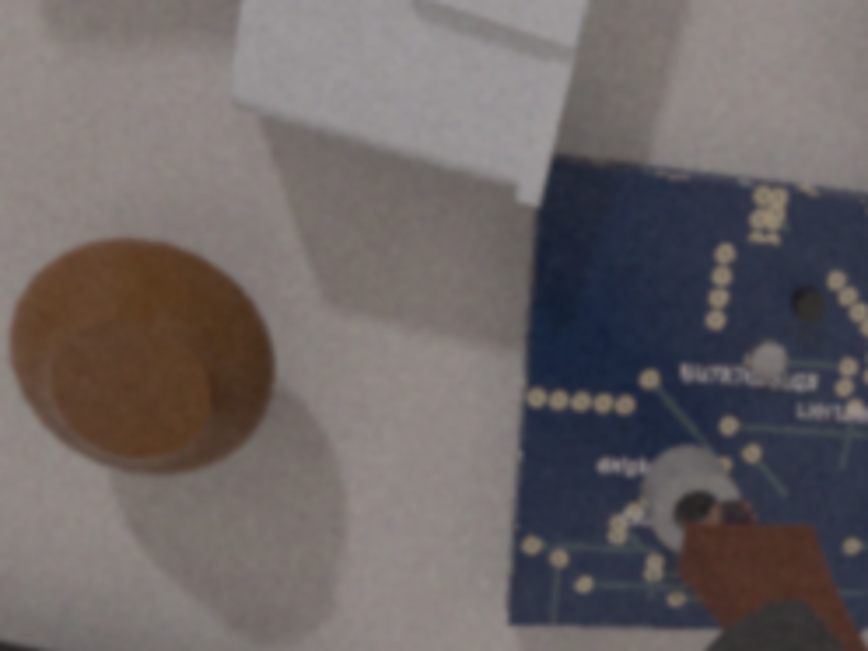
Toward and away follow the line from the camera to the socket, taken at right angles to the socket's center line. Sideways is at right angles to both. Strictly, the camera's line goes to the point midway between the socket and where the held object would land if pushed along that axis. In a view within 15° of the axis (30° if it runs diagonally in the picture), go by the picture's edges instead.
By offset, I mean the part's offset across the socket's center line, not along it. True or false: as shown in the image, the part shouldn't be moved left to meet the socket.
False

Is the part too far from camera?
No

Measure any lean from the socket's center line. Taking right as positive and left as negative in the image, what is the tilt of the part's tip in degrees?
-2°

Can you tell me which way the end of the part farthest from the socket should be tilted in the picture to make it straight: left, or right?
Left

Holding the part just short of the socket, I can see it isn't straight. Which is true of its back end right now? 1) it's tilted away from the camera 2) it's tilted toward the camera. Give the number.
1

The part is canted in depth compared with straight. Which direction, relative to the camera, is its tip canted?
Toward the camera
